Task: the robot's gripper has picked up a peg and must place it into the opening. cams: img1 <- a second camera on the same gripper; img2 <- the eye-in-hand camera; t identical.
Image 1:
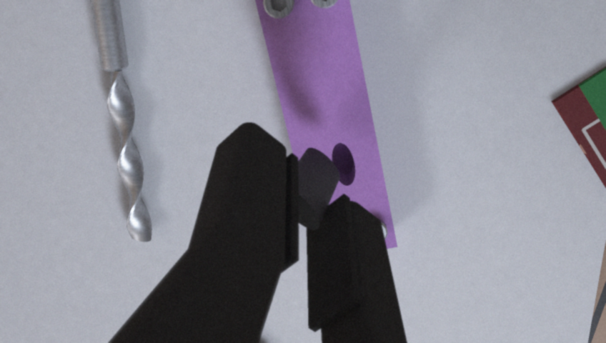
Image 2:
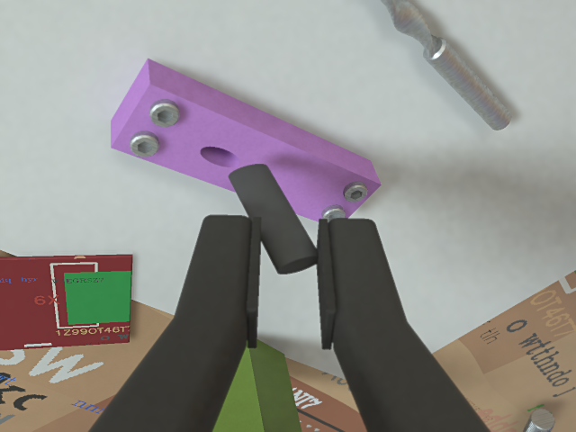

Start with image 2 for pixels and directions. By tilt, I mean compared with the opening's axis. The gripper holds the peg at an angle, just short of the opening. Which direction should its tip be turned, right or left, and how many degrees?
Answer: Right, 11 degrees
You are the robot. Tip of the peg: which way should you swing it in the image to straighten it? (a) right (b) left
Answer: a
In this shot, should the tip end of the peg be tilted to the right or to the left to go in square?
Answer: It should be tilted to the right.
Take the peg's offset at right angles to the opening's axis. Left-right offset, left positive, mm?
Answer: -5.3 mm
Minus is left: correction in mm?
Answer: -5.3 mm
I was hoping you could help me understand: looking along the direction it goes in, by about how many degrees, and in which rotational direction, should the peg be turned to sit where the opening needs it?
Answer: 33° clockwise
